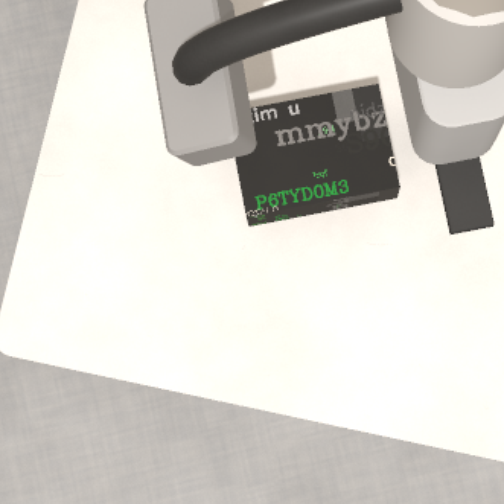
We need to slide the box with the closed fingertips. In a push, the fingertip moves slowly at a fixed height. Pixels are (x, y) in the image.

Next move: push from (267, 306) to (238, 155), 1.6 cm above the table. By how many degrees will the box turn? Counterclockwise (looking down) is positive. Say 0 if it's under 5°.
-39
